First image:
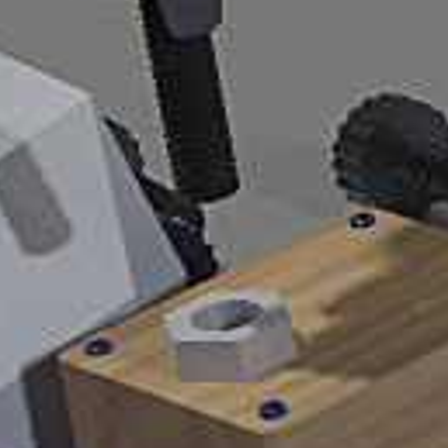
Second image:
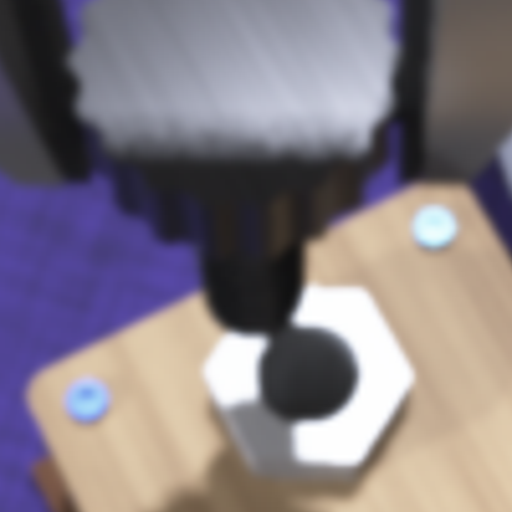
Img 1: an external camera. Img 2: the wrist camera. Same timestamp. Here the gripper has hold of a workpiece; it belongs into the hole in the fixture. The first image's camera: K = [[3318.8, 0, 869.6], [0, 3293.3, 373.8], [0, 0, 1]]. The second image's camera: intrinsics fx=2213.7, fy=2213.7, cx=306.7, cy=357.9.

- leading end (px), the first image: (208, 192)
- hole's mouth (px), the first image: (226, 315)
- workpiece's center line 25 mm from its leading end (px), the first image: (178, 38)
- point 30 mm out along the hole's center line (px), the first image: (194, 139)
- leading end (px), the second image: (254, 292)
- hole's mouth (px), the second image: (308, 373)
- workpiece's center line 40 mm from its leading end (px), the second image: (238, 97)
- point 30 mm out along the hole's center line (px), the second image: (303, 265)
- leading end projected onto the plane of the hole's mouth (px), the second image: (263, 372)
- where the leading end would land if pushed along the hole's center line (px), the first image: (232, 326)

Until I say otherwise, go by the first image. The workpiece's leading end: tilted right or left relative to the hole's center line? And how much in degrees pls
right, 1°

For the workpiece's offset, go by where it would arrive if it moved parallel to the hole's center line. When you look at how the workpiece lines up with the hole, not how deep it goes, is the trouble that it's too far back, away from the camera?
No

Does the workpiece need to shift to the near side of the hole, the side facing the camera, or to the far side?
far
